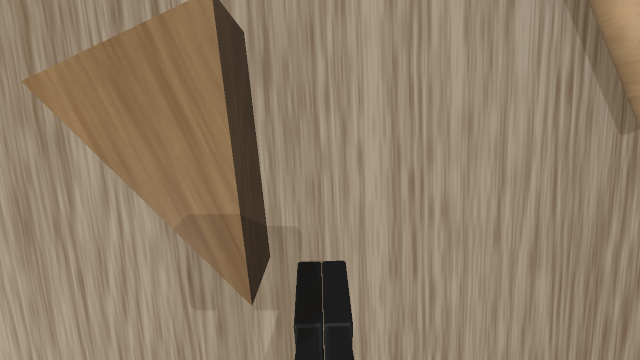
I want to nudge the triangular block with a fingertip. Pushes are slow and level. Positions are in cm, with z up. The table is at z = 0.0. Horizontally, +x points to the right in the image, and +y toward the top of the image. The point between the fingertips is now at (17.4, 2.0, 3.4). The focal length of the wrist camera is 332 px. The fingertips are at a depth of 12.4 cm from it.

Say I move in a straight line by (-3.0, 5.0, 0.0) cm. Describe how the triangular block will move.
It slides along with almost no turn.

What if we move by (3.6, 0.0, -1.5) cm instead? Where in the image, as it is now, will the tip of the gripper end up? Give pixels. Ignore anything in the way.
(407, 264)
